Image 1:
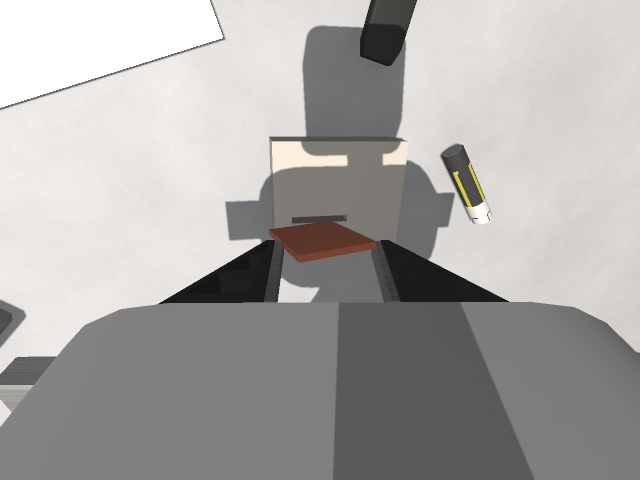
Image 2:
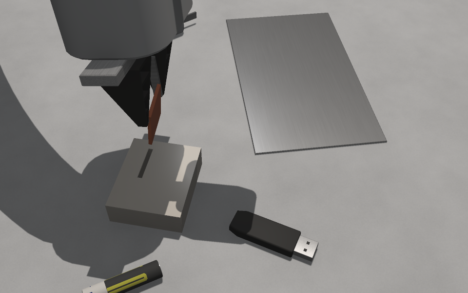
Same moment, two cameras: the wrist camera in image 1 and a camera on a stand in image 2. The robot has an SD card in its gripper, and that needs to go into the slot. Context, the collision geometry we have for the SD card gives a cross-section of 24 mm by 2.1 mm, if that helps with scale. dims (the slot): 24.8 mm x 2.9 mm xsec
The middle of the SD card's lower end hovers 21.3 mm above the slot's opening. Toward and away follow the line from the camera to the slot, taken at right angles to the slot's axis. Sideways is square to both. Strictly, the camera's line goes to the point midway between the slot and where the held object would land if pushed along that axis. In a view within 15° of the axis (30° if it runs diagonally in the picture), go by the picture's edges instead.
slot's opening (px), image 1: x=320, y=219
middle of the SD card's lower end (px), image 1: x=301, y=227
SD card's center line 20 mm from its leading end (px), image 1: x=322, y=241
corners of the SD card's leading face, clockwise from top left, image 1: x=268, y=229, x=330, y=220, x=330, y=225, x=269, y=235
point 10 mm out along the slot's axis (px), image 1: x=325, y=227
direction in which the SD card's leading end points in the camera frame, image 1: [-0.39, -0.25, 0.89]
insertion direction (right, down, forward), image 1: [-0.20, -0.41, 0.89]
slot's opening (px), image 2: x=145, y=162
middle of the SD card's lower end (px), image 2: x=154, y=128
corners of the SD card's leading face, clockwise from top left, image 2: x=157, y=112, x=160, y=113, x=151, y=145, x=148, y=144
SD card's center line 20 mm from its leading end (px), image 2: x=154, y=111
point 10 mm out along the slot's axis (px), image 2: x=143, y=152
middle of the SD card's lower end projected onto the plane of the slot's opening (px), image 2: x=158, y=150
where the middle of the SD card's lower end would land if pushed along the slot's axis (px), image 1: x=293, y=208

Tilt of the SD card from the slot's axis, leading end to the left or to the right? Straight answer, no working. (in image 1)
left

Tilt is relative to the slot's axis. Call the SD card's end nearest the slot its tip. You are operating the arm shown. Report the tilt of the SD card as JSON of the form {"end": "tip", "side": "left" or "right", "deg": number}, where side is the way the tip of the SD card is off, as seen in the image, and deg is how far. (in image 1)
{"end": "tip", "side": "left", "deg": 14}

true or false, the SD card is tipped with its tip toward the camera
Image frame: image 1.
false

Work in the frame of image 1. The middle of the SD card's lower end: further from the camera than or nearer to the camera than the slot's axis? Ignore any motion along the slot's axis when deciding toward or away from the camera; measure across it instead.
nearer

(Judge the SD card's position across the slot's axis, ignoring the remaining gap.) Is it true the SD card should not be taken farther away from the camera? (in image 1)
No

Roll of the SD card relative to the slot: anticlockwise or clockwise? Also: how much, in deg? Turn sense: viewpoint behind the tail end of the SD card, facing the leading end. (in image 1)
2 degrees anticlockwise

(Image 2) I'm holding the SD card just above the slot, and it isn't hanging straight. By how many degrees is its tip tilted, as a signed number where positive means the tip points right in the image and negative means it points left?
-3°

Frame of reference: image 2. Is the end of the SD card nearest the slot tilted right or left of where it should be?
left

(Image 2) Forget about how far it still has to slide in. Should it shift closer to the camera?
Yes

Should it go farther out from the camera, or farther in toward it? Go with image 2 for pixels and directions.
Farther in toward the camera, 9 mm.
